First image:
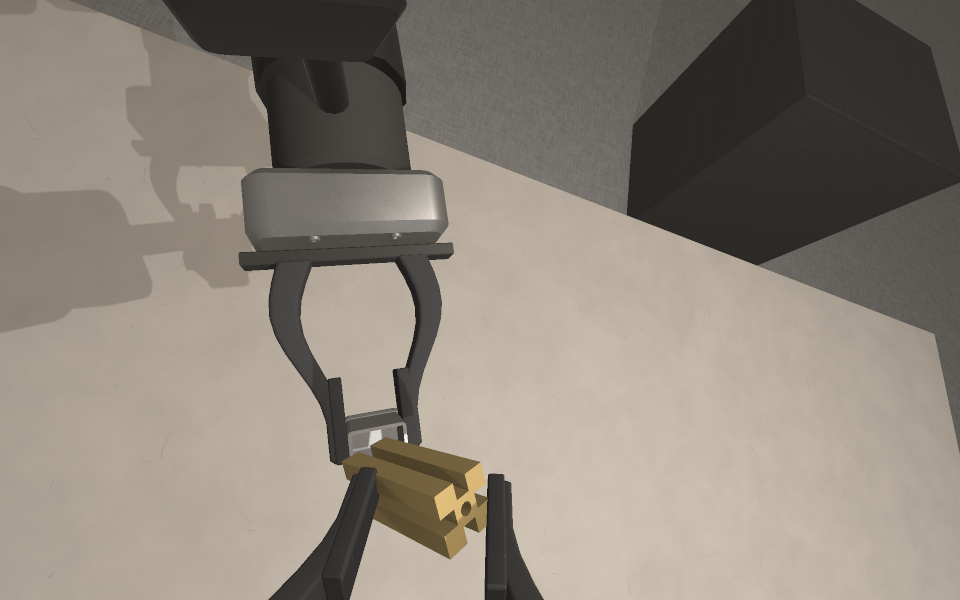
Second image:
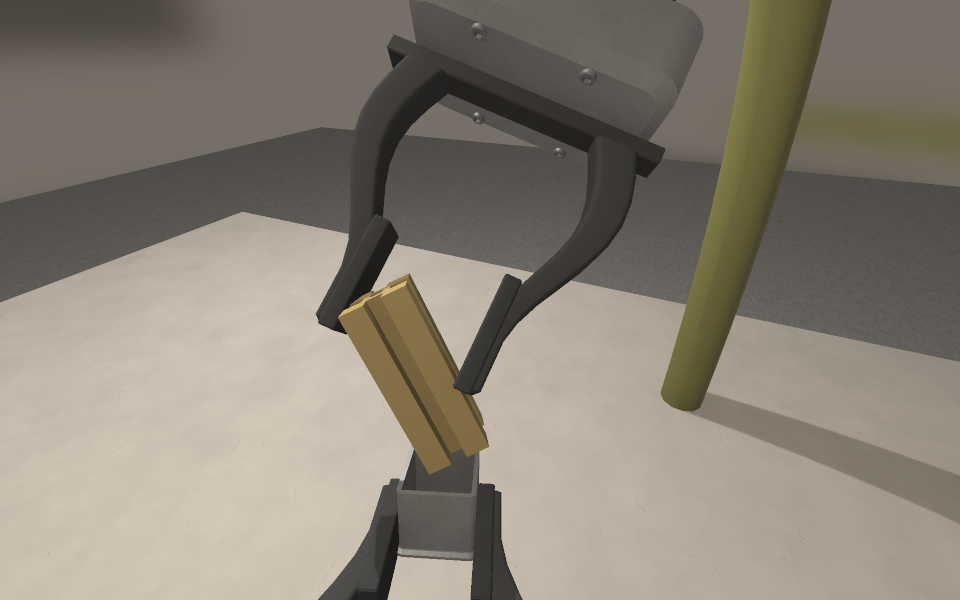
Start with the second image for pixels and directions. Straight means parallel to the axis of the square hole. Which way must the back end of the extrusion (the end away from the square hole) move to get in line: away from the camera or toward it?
Toward it
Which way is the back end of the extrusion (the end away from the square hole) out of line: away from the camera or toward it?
Away from the camera
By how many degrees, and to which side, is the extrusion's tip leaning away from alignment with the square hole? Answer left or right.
25 degrees, right
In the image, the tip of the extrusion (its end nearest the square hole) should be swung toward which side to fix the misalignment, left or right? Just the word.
left
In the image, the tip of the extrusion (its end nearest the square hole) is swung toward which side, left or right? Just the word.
right
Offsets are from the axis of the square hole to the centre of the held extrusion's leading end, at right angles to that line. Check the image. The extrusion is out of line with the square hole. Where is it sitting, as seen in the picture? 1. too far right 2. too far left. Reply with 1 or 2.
1
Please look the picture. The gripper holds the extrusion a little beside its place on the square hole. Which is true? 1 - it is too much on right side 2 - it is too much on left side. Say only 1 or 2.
1
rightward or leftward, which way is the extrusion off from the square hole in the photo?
rightward
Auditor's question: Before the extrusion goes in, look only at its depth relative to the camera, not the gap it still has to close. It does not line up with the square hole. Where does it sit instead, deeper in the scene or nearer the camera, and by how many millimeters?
Deeper in the scene, 2.6 mm
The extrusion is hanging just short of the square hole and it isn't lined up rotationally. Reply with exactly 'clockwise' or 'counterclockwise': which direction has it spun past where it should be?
counterclockwise
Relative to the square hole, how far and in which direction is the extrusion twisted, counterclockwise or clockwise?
It's twisted 10° counterclockwise.
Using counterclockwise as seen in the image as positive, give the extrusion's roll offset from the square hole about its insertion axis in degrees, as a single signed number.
10
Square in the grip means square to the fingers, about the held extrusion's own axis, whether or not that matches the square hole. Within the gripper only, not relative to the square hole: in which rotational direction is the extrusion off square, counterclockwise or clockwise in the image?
Counterclockwise
